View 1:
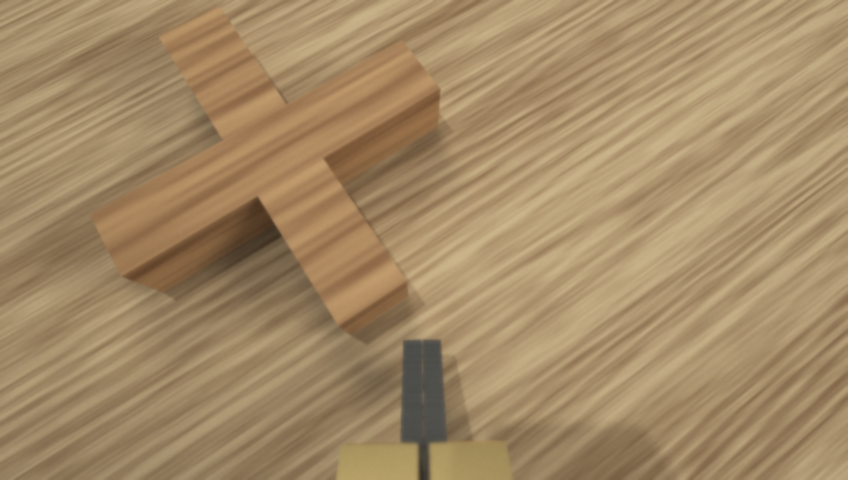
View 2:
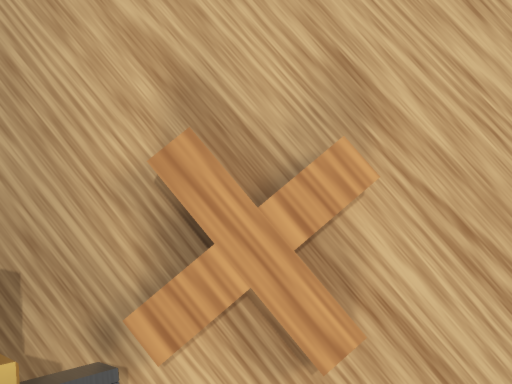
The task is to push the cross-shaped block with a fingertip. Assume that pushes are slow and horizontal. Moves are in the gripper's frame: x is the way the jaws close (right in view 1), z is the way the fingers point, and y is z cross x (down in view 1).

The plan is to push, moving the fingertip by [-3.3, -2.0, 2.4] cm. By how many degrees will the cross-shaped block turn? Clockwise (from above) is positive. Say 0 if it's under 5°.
10
